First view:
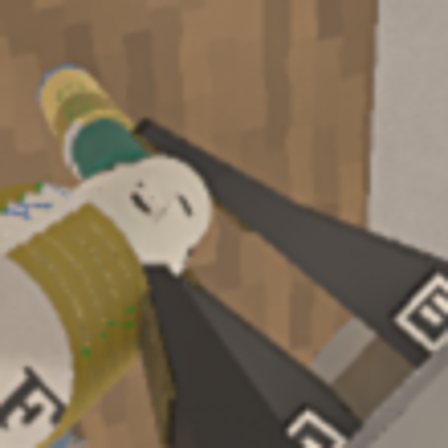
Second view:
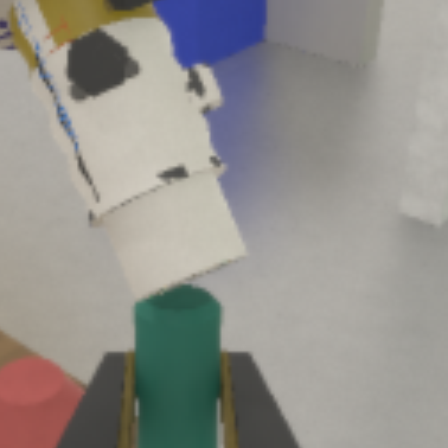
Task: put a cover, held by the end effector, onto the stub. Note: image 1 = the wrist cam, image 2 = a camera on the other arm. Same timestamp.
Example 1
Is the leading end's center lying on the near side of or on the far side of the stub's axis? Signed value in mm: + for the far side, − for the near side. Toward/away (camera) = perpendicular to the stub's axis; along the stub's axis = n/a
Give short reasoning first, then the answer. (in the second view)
The second view: leading end at x=192, y=278, stub at x=177, y=296
The first view: leading end at x=163, y=204, stub at x=126, y=186
Let g be the gap along the axis, d the offset away from the second view's camera, and s the offset to the right in the second view
s ≈ 2.6 mm
In the second view it looks 3.2 mm out along the axis: 0.92 g + 0.39 d = 3.2
In the first view it looks 7.8 mm out along the axis: 0.28 g - 0.92 d - 0.27 s = 7.8
Solving: g = 6.6 mm, d = -7.2 mm
So: -7.2

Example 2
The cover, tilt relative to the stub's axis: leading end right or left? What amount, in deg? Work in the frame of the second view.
Right, 23 deg

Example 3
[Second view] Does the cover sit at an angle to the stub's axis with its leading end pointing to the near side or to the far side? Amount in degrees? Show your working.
If it were straight, the cover would be seen about 68° from end-on
It's seen about 92° from end-on
Its back end leans 92 - 68 = 24° to the far side, so its leading end points to the near side
So: Near side, 24 deg
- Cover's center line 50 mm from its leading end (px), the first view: x=57, y=283
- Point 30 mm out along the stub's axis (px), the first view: x=150, y=222
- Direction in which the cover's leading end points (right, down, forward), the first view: [0.48, -0.31, 0.82]
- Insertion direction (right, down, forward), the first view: [-0.07, -0.29, 0.95]
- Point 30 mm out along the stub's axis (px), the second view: x=177, y=136
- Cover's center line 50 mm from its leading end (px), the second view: x=81, y=15
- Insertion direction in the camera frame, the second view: [0.00, 0.90, 0.44]
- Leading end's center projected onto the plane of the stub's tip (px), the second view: x=192, y=312
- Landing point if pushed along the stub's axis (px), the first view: x=158, y=197

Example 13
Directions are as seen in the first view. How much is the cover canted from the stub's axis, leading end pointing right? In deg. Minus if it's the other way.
33

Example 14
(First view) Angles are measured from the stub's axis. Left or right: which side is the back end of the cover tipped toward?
Left

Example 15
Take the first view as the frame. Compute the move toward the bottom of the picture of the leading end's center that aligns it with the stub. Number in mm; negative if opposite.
-2.7

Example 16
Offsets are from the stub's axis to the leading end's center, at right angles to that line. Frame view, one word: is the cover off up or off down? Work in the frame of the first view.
down
